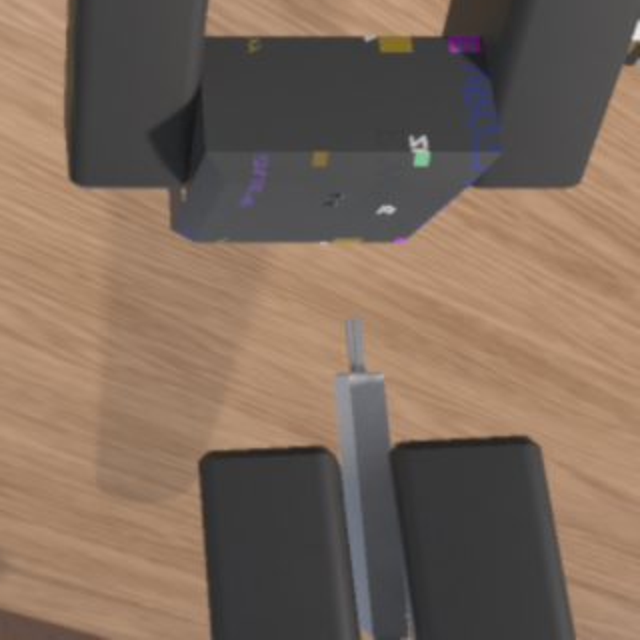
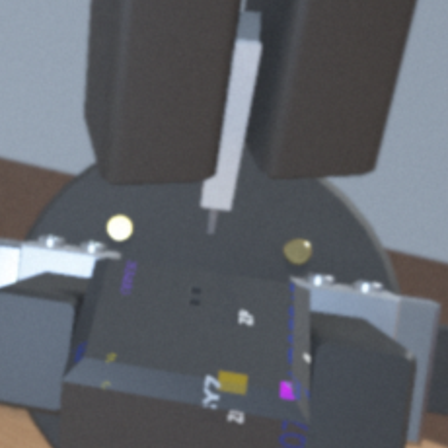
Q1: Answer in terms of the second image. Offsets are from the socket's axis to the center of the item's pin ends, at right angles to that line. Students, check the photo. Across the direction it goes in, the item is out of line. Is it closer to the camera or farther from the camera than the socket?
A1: Closer

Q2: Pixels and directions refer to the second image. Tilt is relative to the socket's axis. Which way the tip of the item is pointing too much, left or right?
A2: It points too much to the left.

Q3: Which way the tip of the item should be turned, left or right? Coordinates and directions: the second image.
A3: It should be turned to the right.

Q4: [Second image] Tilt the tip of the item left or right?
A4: Right

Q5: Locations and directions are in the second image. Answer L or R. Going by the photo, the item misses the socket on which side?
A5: R

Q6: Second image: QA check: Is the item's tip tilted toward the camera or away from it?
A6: The tip is tilted 9° away from the camera.

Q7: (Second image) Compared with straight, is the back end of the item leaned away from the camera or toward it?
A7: Toward the camera
